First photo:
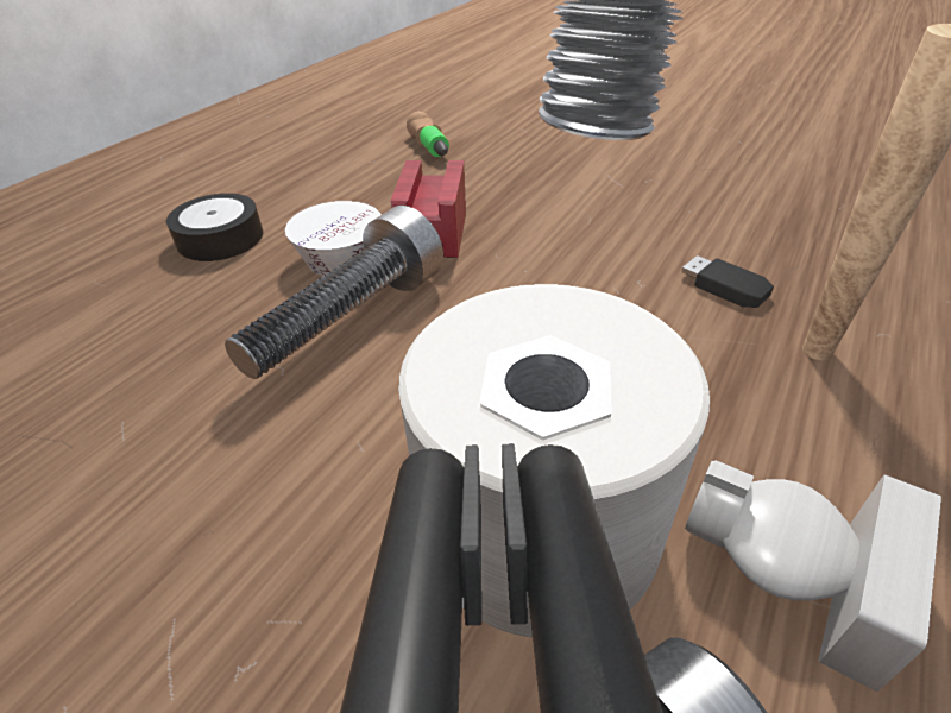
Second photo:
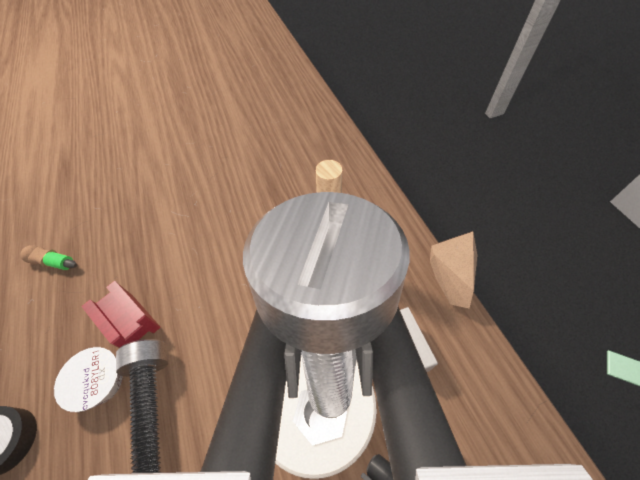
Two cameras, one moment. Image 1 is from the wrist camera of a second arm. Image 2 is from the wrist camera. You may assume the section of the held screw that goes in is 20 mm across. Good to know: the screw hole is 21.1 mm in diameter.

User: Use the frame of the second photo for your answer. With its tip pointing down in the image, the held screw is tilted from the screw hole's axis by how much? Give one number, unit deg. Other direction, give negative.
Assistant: 10
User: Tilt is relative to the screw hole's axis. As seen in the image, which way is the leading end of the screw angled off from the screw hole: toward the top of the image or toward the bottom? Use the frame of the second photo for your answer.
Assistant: bottom
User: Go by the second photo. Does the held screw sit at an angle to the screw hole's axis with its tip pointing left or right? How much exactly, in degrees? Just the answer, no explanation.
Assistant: 0 degrees
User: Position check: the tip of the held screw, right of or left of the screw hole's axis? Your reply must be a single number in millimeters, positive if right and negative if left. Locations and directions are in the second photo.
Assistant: 6
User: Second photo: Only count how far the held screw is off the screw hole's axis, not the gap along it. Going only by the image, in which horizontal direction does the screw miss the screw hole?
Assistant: Rightward
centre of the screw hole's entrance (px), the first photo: [546, 381]
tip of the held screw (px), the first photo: [594, 123]
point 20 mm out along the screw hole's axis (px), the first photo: [551, 317]
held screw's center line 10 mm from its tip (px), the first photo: [607, 59]
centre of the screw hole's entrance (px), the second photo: [320, 412]
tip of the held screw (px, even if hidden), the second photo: [330, 396]
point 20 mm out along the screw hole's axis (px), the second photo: [319, 409]
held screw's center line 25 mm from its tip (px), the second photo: [329, 375]
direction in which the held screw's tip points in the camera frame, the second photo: [0.04, 0.66, 0.75]
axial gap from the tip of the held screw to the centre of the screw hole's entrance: 65 mm
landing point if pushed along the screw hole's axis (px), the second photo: [330, 412]
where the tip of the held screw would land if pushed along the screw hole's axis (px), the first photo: [566, 395]
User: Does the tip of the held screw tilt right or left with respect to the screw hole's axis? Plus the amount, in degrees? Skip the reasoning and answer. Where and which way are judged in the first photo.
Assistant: 6 degrees left
